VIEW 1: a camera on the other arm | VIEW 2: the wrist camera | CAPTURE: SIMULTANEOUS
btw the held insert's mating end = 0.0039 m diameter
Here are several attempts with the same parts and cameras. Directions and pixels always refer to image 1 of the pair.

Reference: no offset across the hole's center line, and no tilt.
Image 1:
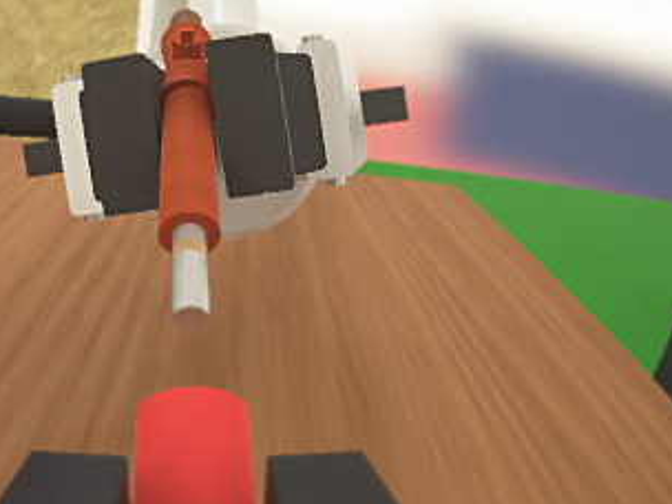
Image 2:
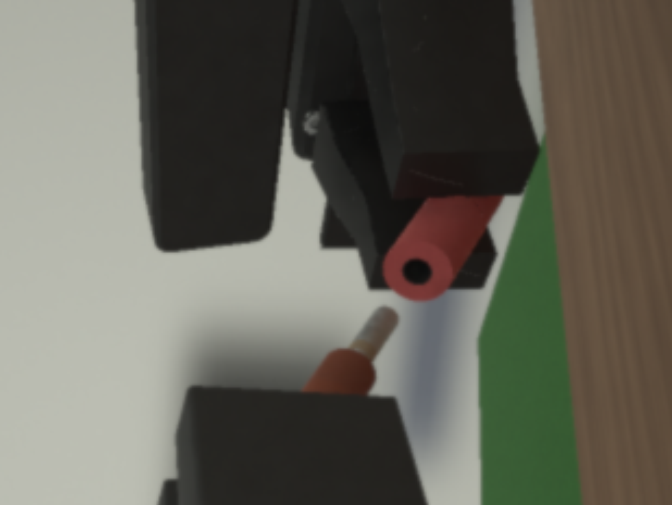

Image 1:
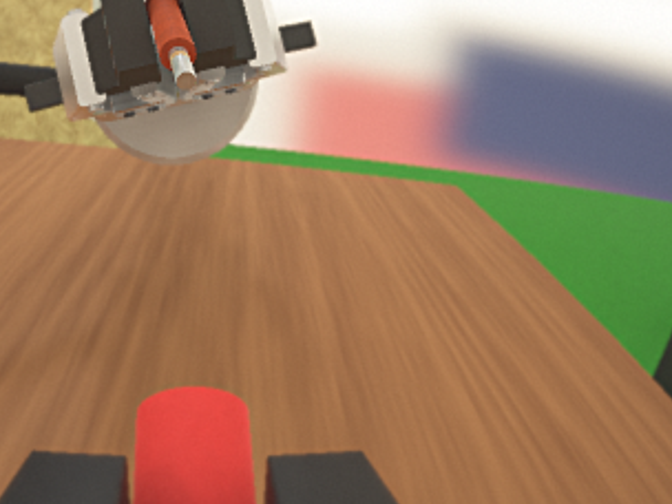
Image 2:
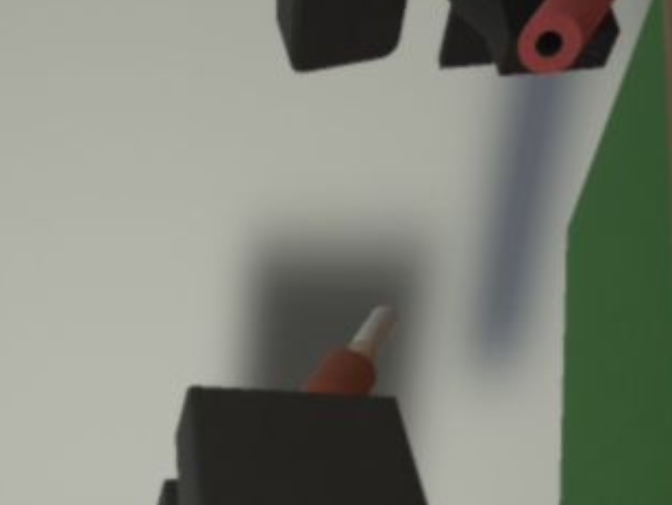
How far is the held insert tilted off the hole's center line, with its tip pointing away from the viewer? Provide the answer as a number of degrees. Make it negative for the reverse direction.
-2
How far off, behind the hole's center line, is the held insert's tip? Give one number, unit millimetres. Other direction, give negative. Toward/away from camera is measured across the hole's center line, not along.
4
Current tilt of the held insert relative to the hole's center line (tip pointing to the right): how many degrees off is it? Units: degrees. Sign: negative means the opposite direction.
8
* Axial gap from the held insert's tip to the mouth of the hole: 69 mm

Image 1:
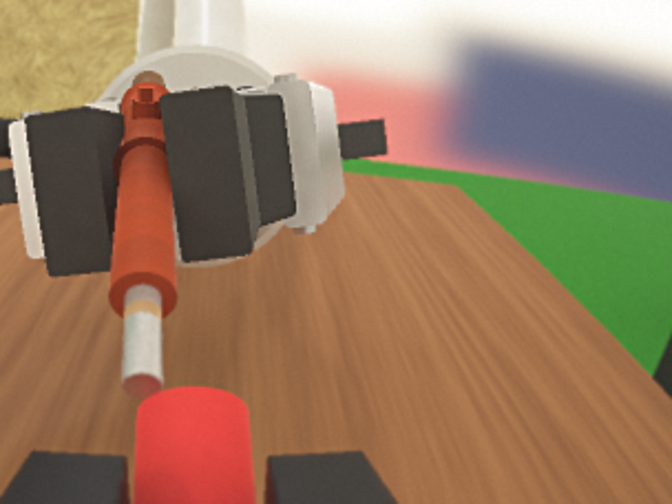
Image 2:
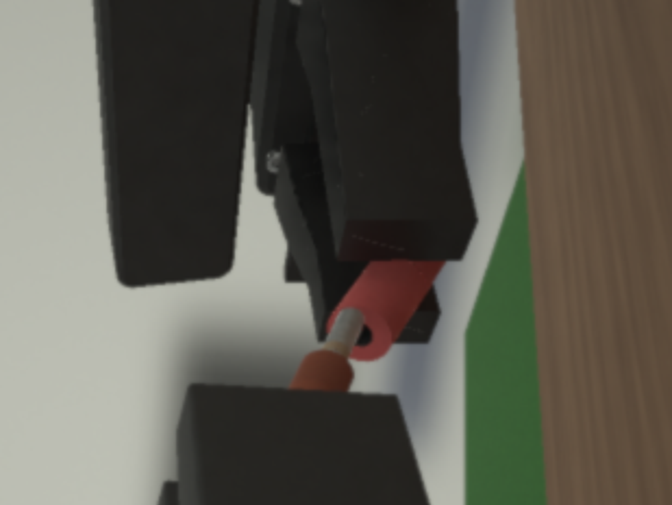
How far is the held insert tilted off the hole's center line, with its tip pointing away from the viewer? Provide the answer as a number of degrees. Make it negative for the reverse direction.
-8
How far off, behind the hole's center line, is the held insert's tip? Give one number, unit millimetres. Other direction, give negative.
-1
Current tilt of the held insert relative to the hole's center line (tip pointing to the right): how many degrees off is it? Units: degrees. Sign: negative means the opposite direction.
2
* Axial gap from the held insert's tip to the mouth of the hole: 3 mm
